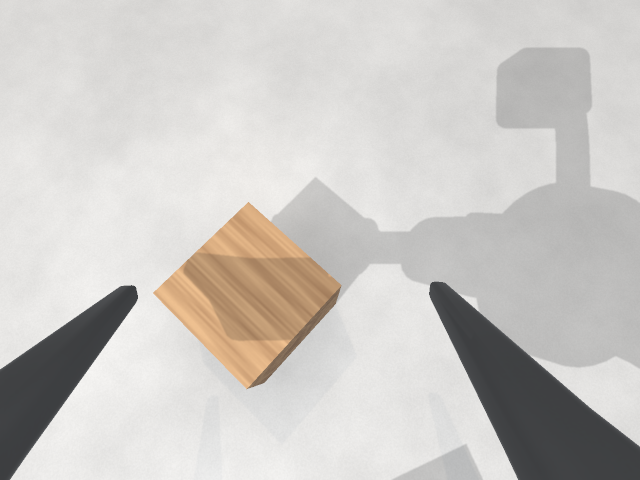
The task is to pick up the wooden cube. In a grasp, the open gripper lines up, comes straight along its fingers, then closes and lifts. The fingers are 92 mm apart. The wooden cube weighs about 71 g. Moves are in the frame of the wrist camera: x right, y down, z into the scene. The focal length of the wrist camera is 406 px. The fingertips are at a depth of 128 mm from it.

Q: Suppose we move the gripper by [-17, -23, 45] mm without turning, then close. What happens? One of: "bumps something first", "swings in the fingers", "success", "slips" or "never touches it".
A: slips

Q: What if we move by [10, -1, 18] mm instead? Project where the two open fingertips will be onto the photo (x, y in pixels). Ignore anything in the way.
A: [187, 282] and [443, 279]

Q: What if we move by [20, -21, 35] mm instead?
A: [225, 229] and [454, 227]

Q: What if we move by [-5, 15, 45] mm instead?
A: [173, 315] and [390, 312]

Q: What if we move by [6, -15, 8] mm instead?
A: [165, 245] and [440, 243]

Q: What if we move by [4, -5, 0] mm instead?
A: [151, 276] and [443, 273]

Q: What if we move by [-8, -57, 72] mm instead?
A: [186, 157] and [373, 155]

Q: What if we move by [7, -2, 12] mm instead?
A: [173, 283] and [439, 280]

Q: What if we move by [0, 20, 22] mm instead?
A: [164, 338] and [413, 335]
